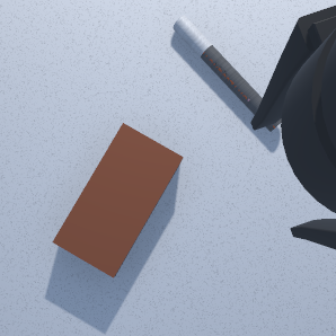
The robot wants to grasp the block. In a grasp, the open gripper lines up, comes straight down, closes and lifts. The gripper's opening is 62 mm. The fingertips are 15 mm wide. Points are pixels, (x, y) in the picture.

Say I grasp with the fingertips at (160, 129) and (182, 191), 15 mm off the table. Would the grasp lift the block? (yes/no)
no
